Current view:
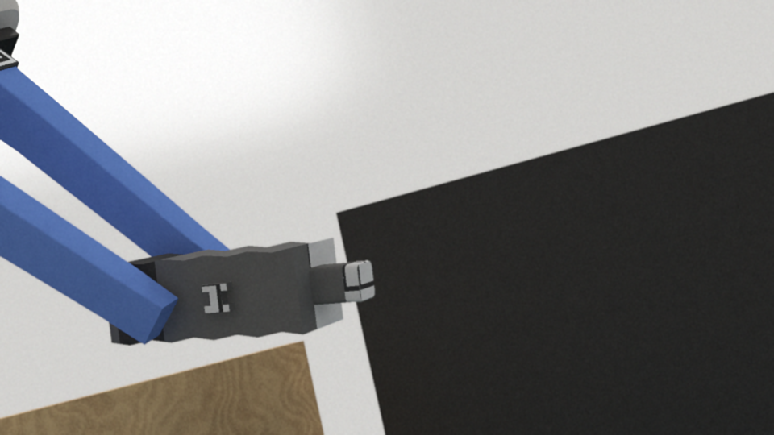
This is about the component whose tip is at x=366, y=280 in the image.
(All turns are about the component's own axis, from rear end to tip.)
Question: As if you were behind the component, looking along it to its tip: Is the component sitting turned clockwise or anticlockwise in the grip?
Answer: Anticlockwise
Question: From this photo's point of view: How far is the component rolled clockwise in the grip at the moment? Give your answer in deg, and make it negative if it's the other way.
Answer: +11
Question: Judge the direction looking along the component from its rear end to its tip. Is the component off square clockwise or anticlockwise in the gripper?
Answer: Anticlockwise
